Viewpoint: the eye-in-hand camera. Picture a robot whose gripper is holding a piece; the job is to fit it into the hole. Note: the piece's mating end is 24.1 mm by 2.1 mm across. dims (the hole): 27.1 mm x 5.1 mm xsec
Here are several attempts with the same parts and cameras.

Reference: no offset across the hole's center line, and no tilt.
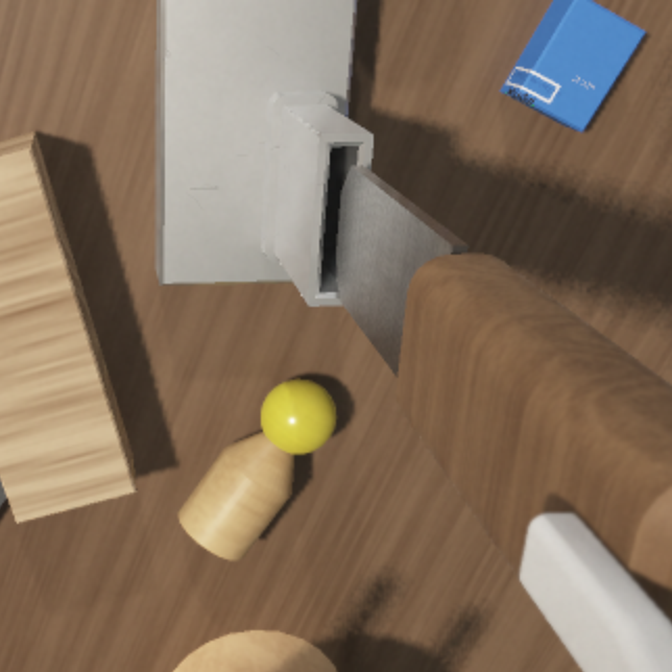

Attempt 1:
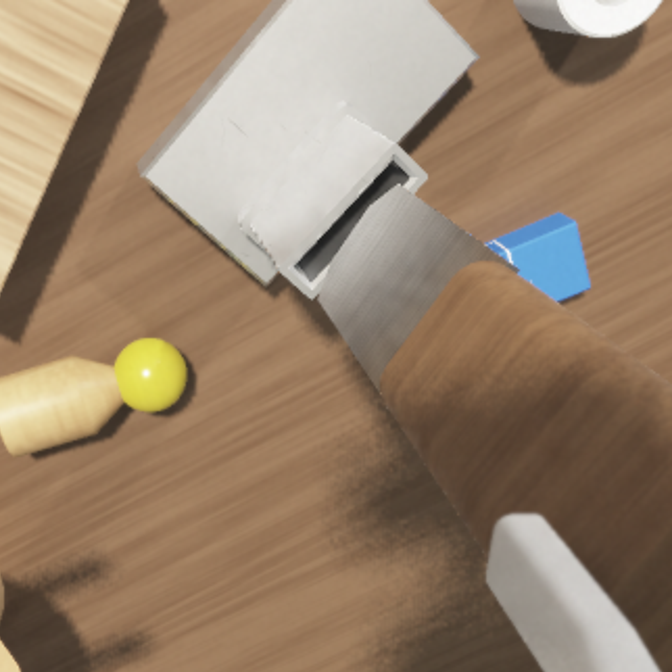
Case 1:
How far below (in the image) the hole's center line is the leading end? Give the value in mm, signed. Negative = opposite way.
0
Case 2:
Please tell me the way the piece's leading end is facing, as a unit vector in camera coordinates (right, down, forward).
[-0.01, -0.45, 0.89]

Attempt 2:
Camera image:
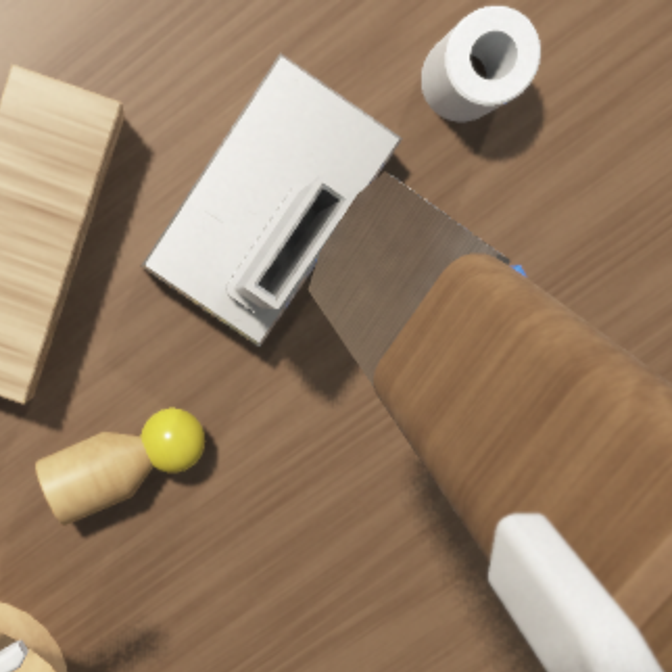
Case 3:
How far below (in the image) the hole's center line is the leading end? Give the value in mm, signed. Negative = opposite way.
0
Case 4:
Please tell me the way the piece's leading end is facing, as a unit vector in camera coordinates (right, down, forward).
[-0.03, -0.46, 0.89]

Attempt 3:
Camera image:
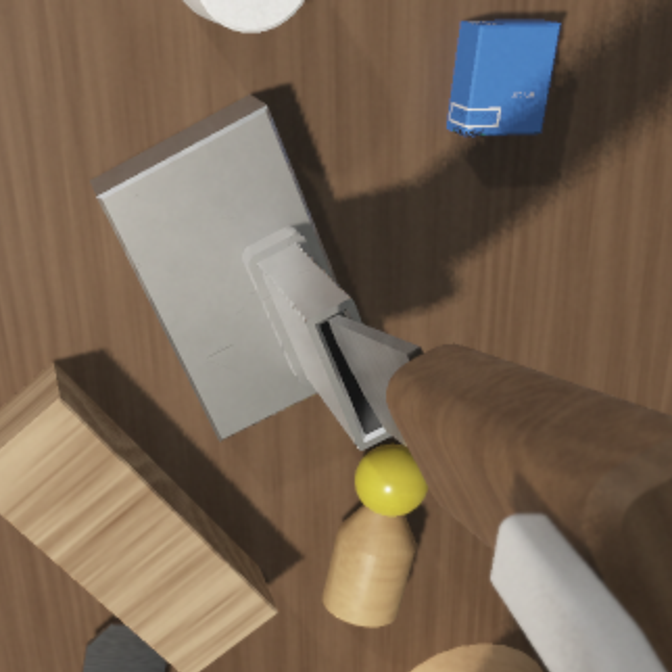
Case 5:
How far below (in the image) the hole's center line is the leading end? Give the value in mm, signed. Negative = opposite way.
-3
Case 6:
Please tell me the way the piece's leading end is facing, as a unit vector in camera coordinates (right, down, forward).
[0.01, -0.25, 0.97]

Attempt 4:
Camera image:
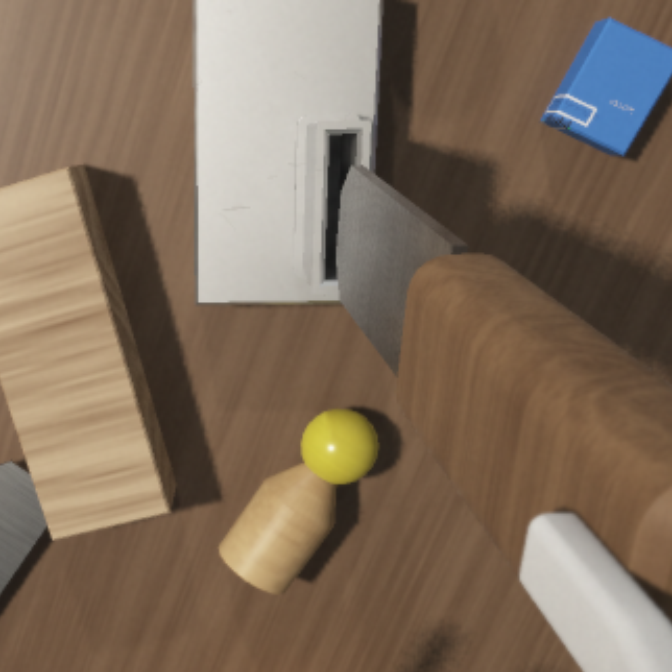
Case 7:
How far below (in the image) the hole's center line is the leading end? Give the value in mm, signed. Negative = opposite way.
2
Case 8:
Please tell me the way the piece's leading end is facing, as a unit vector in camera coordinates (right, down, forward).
[-0.03, -0.46, 0.89]

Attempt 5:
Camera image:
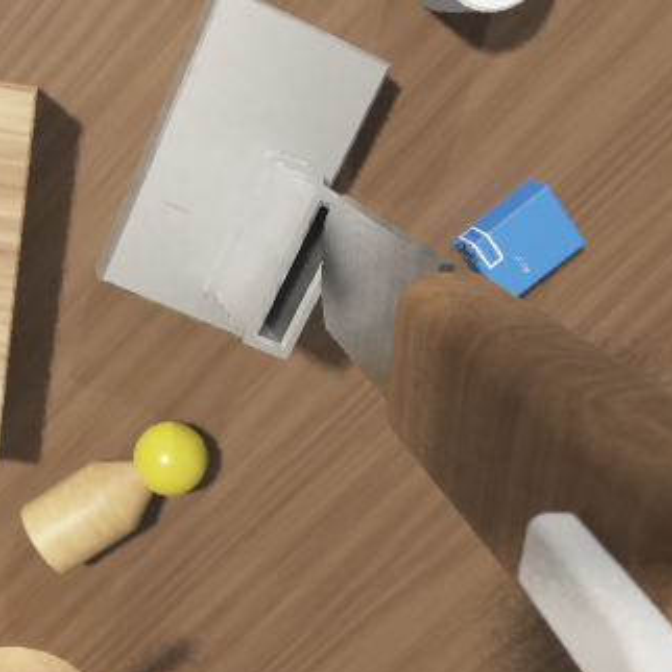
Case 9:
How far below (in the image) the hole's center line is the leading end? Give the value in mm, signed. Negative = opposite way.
-5
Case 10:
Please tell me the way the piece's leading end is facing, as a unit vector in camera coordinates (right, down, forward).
[-0.05, -0.42, 0.91]

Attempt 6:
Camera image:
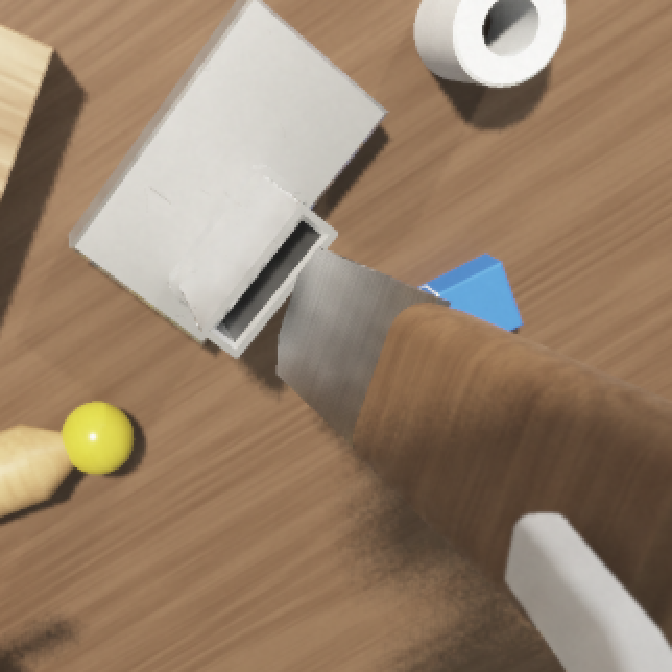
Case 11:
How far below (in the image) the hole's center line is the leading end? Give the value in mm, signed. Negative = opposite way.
2
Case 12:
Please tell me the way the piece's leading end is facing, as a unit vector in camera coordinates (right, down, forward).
[-0.10, -0.34, 0.93]
